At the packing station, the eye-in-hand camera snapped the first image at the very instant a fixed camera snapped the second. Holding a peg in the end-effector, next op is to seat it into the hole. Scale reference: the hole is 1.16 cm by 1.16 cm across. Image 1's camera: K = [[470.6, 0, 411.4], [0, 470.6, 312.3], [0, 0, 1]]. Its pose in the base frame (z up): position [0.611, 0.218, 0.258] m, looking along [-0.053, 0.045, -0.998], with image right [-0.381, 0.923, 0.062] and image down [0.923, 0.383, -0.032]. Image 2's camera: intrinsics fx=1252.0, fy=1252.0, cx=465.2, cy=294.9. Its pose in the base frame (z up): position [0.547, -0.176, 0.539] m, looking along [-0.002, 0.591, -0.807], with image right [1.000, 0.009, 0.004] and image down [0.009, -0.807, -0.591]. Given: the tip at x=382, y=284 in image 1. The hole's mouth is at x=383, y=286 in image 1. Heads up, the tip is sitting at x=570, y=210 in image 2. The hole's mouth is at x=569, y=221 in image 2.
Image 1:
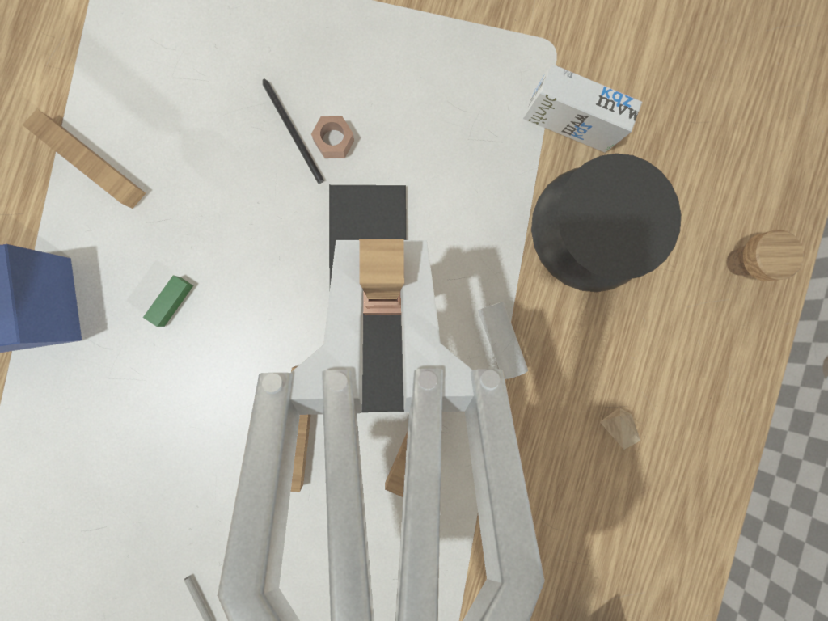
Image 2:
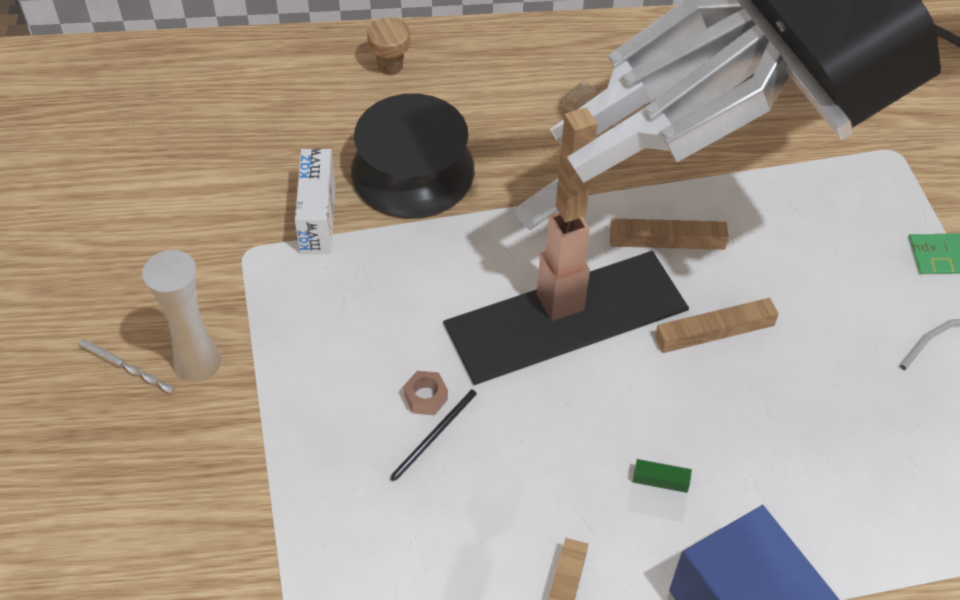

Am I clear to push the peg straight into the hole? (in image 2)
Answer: Yes. It's lined up and straight, so push it straight in.
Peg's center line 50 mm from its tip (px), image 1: x=381, y=267
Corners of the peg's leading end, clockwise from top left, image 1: x=367, y=270, x=396, y=270, x=396, y=299, x=367, y=299
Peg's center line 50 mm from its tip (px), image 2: x=578, y=139
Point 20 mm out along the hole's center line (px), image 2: x=572, y=194
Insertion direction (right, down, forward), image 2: [0.00, 0.59, 0.81]
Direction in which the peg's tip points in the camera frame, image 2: [0.00, 0.59, 0.81]
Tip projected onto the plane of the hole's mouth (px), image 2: x=569, y=222
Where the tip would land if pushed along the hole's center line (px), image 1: x=382, y=286
